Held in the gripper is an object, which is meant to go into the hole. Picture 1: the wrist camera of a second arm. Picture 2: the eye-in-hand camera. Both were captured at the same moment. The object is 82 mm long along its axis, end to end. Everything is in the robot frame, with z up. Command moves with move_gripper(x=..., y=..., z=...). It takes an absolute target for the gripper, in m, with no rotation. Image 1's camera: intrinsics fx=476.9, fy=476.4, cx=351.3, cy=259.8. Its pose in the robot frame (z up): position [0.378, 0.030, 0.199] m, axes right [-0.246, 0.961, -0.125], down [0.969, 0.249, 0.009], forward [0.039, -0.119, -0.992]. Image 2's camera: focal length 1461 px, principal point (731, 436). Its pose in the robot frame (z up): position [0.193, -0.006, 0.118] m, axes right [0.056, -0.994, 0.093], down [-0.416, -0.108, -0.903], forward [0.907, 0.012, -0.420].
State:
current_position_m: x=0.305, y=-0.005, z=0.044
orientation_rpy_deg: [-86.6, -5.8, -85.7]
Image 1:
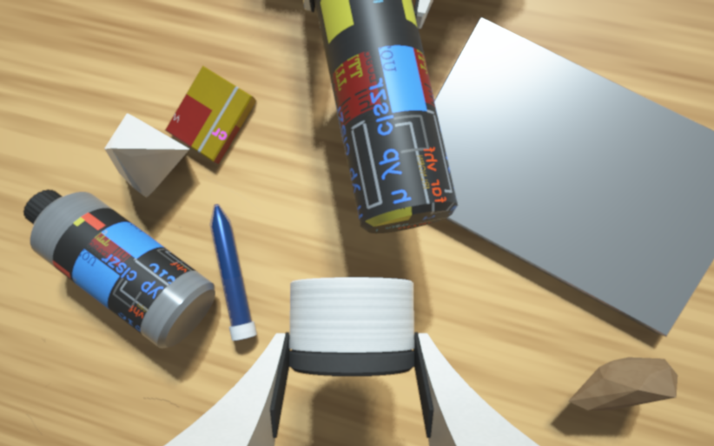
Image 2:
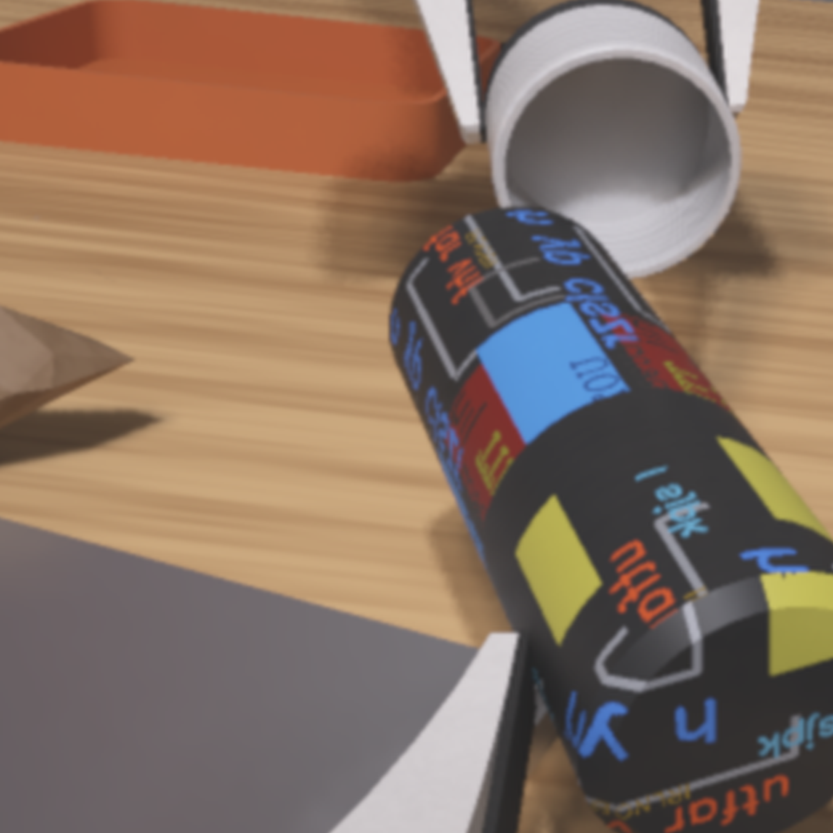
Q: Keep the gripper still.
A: move_gripper(x=0.305, y=-0.005, z=0.044)
